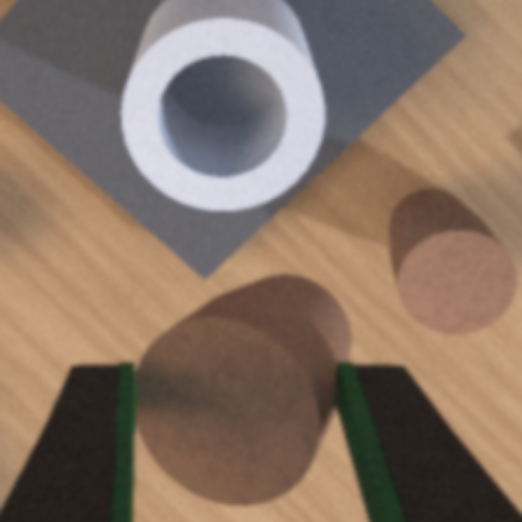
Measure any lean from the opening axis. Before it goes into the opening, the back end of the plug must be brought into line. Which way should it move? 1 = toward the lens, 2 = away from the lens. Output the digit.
2

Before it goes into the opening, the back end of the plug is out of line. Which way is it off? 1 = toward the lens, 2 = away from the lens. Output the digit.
1

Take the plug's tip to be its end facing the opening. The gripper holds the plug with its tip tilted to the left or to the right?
The tip is tilted to the right.

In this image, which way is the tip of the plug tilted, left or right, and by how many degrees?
Right, 17 degrees

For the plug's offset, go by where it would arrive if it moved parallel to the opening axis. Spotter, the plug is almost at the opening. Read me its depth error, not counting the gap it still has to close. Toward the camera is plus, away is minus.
-19.1 mm

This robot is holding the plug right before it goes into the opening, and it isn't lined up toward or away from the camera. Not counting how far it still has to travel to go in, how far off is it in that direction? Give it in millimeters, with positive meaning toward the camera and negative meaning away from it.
-19.1 mm

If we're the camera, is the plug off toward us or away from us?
away from us

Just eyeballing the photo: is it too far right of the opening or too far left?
It's too far right.
